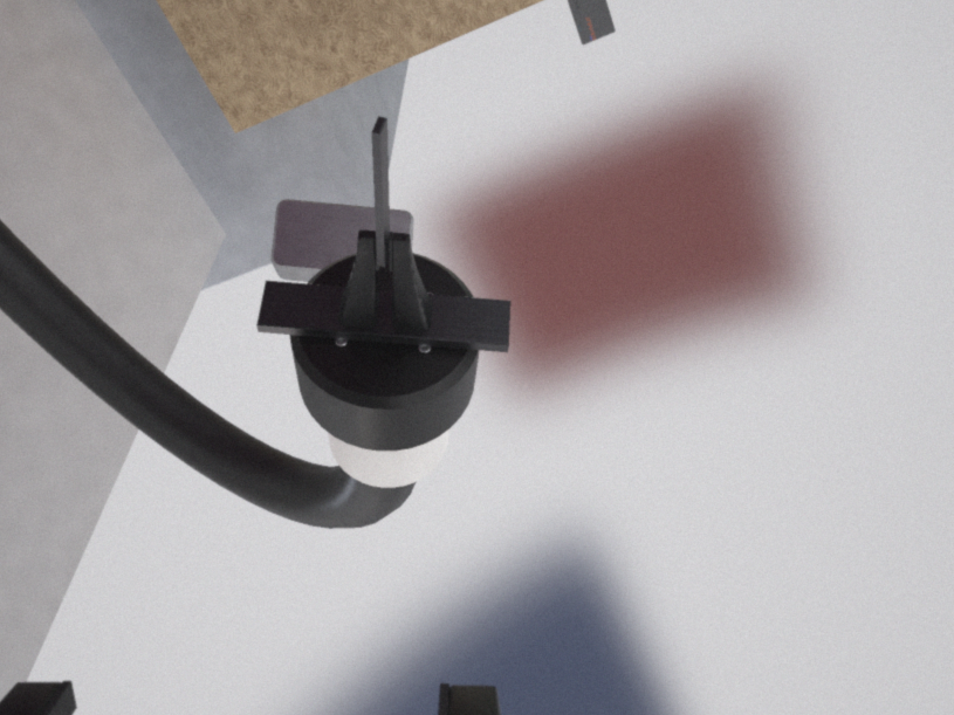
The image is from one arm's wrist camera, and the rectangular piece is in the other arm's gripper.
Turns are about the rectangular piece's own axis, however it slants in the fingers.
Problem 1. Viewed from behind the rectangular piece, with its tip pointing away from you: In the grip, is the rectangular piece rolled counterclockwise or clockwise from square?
counterclockwise

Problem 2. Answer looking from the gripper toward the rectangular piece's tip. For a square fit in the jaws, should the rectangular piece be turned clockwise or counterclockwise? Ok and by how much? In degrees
clockwise, 11 degrees
